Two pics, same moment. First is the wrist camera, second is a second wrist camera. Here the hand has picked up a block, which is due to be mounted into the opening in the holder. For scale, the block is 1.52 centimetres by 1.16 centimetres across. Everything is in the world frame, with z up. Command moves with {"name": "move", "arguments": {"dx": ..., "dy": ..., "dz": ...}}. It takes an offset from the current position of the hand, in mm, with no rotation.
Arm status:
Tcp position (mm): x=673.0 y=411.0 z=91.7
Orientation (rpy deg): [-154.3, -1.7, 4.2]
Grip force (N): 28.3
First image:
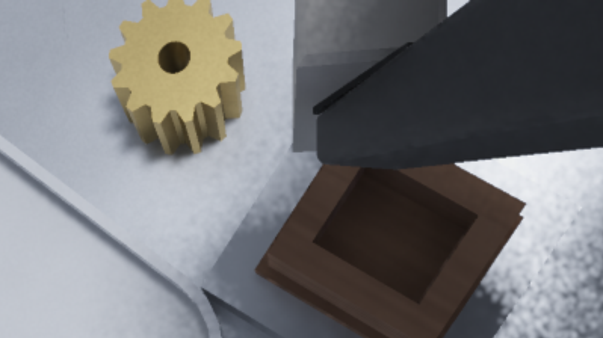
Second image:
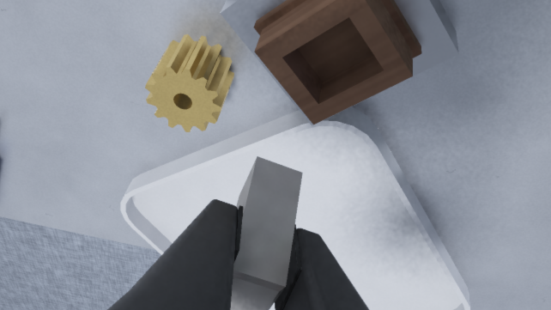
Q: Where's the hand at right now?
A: x=673.0 y=411.0 z=91.7
